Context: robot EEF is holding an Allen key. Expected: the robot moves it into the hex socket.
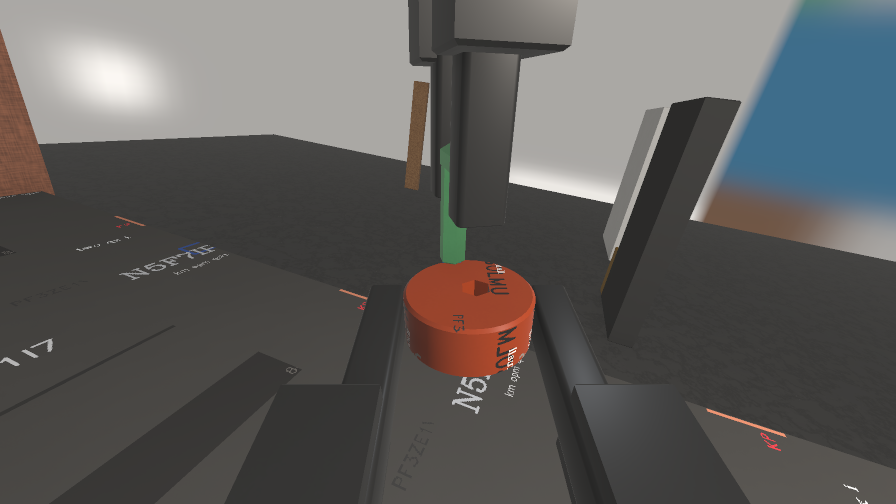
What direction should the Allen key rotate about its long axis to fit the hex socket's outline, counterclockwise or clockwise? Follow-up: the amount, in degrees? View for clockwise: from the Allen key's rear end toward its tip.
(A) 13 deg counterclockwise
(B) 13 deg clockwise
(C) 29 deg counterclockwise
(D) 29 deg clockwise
B

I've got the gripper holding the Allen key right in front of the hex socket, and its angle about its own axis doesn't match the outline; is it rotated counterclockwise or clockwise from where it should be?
It's rotated 13° counterclockwise from where it should be.

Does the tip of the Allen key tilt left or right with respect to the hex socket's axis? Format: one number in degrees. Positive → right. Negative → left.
-1

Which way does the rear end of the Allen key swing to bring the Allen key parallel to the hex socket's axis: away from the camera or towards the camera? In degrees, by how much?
towards, 1 deg

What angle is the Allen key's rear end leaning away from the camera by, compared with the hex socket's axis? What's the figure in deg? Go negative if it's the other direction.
1

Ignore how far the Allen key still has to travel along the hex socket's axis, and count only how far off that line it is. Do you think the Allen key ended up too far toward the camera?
No

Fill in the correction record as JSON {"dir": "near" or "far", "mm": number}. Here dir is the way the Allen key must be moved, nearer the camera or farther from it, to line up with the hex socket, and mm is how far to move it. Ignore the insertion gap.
{"dir": "near", "mm": 17.4}
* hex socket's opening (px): [475, 287]
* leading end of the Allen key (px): [452, 259]
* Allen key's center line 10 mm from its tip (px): [453, 233]
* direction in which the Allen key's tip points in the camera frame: [-0.02, 0.91, 0.42]

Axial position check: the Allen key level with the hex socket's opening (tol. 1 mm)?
yes
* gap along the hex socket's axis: 0.7 mm
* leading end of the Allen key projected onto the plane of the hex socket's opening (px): [452, 261]
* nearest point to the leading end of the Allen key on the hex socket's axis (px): [475, 285]
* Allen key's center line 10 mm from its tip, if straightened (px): [452, 234]
